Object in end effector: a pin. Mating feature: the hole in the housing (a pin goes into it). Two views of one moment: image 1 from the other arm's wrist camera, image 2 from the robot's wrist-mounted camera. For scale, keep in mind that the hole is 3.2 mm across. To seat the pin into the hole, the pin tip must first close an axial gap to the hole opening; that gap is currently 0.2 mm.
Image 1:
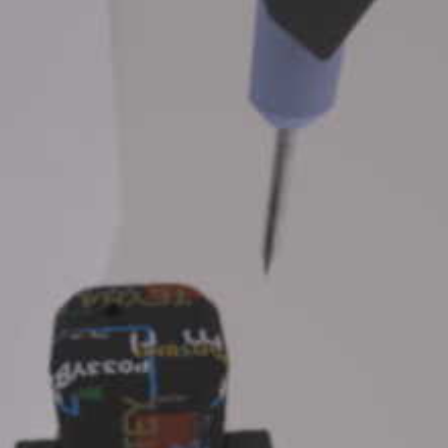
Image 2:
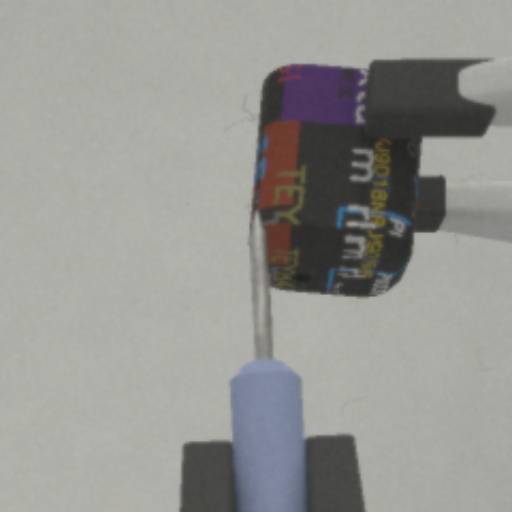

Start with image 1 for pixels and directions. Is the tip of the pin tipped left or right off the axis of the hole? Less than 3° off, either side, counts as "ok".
ok
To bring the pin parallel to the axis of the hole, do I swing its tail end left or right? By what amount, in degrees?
Left, 1°
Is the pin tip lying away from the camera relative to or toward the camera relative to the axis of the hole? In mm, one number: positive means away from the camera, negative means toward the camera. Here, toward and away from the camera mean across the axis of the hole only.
8
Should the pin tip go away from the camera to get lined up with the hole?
No
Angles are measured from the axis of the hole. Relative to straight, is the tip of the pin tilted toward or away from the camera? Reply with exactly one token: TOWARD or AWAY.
AWAY
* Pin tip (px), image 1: (267, 276)
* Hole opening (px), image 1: (112, 310)
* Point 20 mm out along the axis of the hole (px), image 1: (99, 132)
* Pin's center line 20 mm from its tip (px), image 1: (289, 114)
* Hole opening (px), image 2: (301, 278)
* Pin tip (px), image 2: (256, 210)
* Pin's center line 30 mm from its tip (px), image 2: (268, 447)
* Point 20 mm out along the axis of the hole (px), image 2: (290, 406)
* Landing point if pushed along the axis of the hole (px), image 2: (256, 209)
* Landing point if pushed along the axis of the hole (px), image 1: (266, 278)
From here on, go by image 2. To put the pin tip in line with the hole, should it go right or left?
Right
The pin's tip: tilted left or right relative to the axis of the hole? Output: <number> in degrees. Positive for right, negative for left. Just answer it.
-8
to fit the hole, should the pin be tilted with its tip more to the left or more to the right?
right
